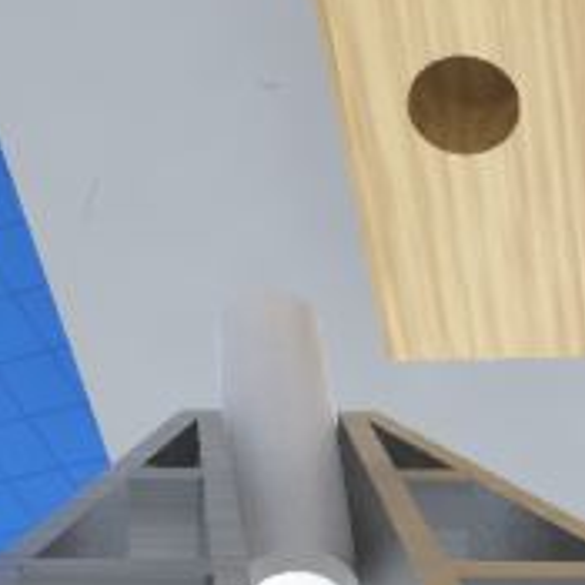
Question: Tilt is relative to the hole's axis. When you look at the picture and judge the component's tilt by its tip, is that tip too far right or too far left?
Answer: The tip is too far left.

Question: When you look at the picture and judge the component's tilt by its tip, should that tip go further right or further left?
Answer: The tip should go further right.

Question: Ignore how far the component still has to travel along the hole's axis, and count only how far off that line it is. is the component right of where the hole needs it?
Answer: no

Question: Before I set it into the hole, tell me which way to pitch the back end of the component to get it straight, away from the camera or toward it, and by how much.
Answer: Away from the camera by 11°

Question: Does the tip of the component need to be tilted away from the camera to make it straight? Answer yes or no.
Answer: no

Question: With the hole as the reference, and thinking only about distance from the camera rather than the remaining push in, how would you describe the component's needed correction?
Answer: Closer to the camera

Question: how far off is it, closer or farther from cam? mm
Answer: farther, 8.8 mm

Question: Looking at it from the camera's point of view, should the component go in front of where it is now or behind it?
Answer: front
